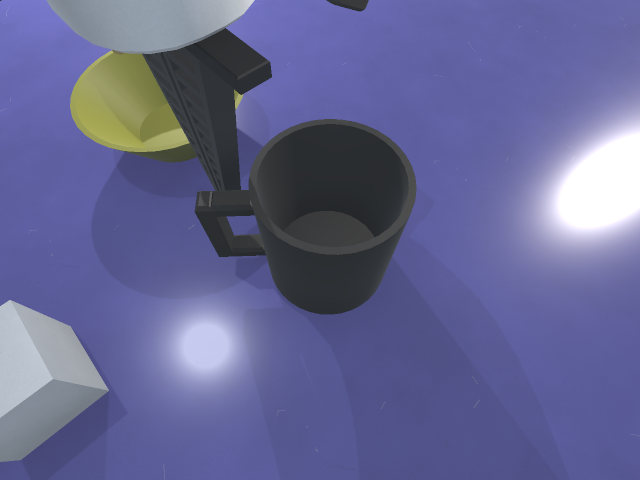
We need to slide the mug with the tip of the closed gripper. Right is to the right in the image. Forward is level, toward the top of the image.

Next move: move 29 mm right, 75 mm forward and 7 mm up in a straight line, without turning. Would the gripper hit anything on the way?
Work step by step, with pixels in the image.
Path of the gripper's tip: (228, 192) to (281, 94)
Height above the table: 40 mm to 47 mm
Nothing is in the way.
Answer: No.
